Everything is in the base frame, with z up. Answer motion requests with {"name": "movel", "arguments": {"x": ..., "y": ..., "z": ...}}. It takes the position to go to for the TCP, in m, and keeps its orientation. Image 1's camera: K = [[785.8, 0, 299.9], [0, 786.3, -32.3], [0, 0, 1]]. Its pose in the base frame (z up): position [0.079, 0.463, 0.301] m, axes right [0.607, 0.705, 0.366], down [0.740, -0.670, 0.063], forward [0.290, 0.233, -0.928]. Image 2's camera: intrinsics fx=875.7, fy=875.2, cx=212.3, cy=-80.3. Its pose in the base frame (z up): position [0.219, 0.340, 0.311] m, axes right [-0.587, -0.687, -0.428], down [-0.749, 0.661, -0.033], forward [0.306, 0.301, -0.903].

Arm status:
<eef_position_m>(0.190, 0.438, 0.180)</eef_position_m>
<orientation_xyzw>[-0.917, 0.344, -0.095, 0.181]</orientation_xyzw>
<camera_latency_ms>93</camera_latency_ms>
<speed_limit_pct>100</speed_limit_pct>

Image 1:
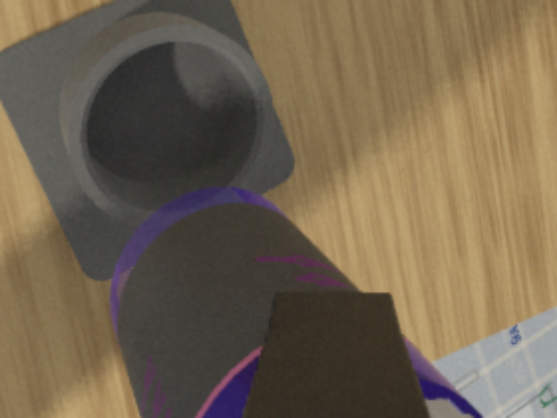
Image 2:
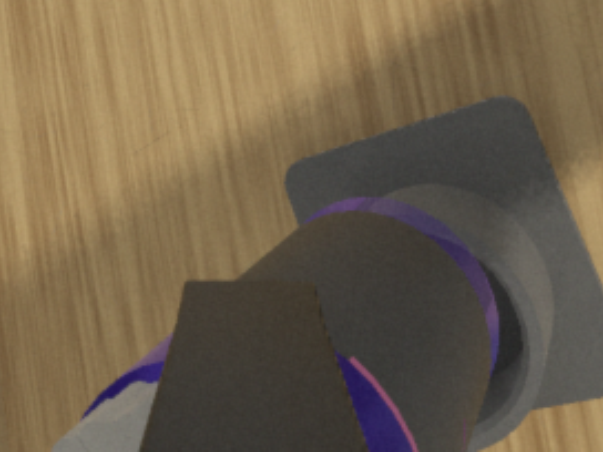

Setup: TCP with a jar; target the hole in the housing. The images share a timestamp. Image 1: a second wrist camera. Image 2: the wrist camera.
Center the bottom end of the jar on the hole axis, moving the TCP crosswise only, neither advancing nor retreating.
{"name": "movel", "arguments": {"x": 0.171, "y": 0.459, "z": 0.180}}

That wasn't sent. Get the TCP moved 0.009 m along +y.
{"name": "movel", "arguments": {"x": 0.190, "y": 0.447, "z": 0.180}}
